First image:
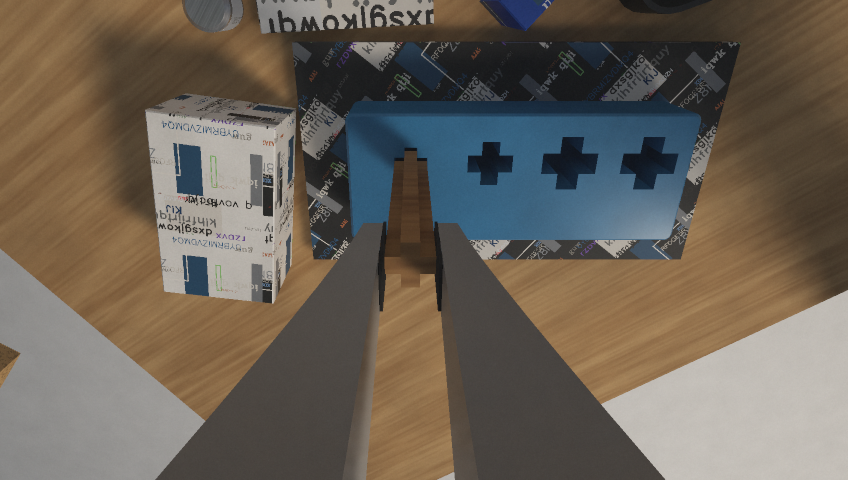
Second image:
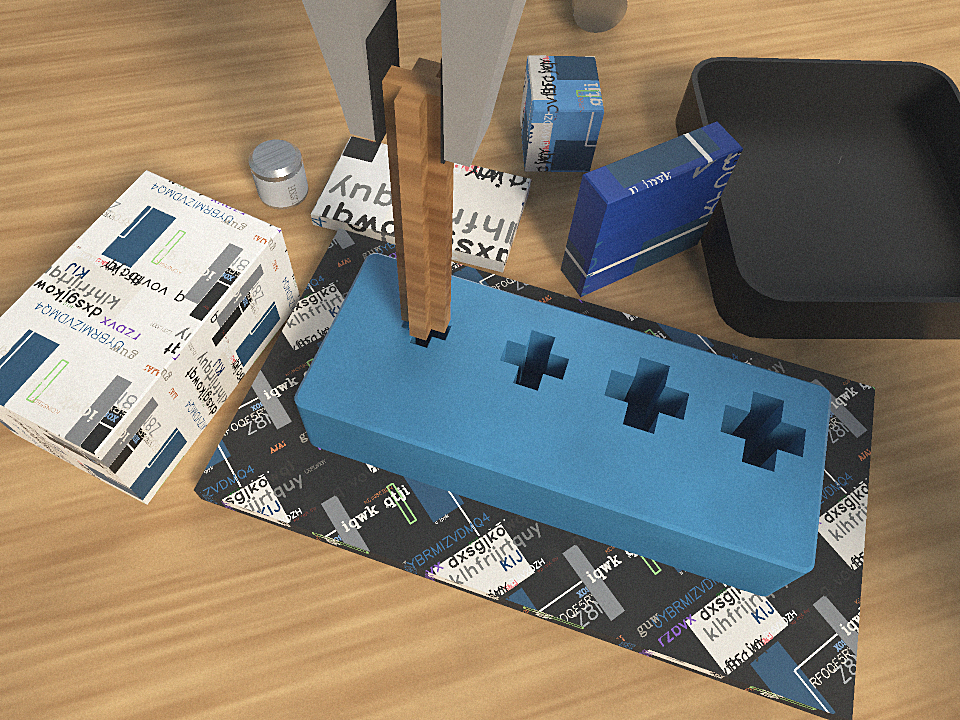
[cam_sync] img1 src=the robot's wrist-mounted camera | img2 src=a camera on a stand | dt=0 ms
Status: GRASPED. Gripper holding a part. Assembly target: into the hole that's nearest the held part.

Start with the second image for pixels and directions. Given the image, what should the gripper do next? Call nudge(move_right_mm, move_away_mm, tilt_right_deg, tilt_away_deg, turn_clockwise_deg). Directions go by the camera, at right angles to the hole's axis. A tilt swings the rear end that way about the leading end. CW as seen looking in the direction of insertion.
nudge(0.1, 0.1, 0, 0, 0)

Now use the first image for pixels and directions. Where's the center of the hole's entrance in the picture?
[410, 163]

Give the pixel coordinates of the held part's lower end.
[410, 166]

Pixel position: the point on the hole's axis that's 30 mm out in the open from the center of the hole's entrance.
[410, 186]

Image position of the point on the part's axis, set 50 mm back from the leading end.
[410, 208]

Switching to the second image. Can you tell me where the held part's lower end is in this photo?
[426, 319]

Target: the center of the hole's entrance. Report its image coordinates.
[426, 326]

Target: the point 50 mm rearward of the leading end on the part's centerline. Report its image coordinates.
[422, 215]

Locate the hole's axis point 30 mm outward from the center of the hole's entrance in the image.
[424, 270]

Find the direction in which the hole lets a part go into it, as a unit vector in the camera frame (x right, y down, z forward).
[-0.05, 0.50, 0.87]

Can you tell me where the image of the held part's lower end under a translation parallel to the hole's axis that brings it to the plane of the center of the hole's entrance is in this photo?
[426, 326]

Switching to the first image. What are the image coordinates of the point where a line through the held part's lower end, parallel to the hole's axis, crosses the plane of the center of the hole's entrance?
[410, 164]
